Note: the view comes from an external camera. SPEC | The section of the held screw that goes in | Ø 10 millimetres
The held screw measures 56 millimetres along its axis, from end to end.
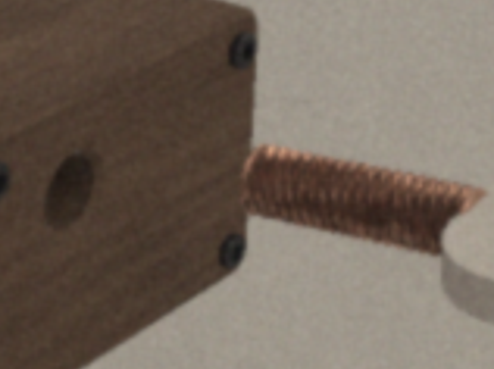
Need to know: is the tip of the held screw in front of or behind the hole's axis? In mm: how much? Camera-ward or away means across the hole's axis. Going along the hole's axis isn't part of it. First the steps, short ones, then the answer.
Leading end at (256, 178), hole at (75, 194)
Gap along the axis ≈ 16.1 mm
Pushed straight in, it lands at (159, 144)
Its miss has a component of 61.5 px away from the viewer
Scale that way ≈ 4.07 px/mm
Offset = 61.5 / 4.07 = 15.1 mm
So: 15.1 mm behind
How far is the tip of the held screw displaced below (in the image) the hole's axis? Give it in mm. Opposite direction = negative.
-10.2
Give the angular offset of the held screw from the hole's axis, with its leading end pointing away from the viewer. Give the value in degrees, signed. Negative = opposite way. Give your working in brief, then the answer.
If it were straight, the held screw would be seen about 60° from end-on
It's seen about 63° from end-on
Its back end leans 63 - 60 = 3° away from the viewer, so its leading end points toward the viewer
So: -3
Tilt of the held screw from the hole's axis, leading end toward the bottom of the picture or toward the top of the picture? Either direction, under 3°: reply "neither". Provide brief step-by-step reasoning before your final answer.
Leading end at (256, 178)
30 mm back along its center line: (467, 224)
If it were straight, that would be at (454, 248)
The difference has a component of 27.4 px toward the top of the picture
At about 8.04 px/mm, that's 27.4 / 8.04 = 3.4 mm
Its back end leans asin(3.4 / 30) = 7° that way, so its leading end points toward the bottom of the picture
So: down
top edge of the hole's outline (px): (89, 157)
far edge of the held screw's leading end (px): (271, 184)
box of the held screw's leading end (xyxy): [238, 143, 273, 214]
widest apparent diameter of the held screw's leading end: 72 px
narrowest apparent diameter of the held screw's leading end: 32 px
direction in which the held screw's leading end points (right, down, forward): [-0.80, -0.21, 0.55]
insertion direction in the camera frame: [-0.74, -0.32, 0.59]
